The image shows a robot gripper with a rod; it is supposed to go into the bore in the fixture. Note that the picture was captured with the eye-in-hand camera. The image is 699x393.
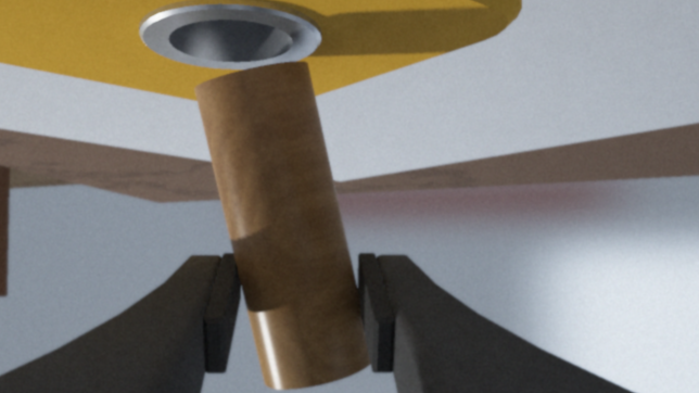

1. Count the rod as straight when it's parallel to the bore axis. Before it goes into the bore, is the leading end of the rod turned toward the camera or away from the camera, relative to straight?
toward
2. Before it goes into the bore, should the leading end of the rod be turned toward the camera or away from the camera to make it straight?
away
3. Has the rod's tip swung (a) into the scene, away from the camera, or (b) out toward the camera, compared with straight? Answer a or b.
b
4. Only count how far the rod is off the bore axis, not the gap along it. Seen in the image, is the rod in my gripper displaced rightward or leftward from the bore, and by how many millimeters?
Rightward, 2.6 mm
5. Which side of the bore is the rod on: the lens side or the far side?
the far side
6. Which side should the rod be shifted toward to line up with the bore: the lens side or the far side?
the lens side
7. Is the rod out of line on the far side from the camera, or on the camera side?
On the far side from the camera, 2.5 mm.
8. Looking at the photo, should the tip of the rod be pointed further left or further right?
It should be pointed further right.
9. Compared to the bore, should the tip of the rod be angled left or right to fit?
Right.
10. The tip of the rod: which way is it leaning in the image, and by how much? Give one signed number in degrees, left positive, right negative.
13.6°
